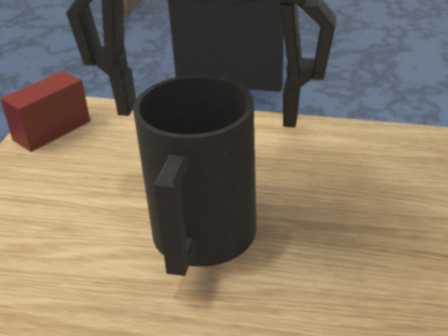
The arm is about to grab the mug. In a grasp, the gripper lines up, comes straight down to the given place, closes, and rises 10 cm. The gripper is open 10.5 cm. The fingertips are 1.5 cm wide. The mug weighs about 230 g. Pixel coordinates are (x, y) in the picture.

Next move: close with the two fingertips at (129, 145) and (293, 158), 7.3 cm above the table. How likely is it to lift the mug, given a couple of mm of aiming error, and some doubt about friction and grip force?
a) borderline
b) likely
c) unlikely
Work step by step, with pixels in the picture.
Way in: clear.
The fingers overlap it by 3.0 cm from their tips.
Width at the pads: 7.2 cm
Once gripped, the pads press on it head-on.
Weight: about 230 g
Center of mass: (197, 184), 0.2 cm horizontally from the middle of where it's gripped
The pads can hold that.
Answer: b
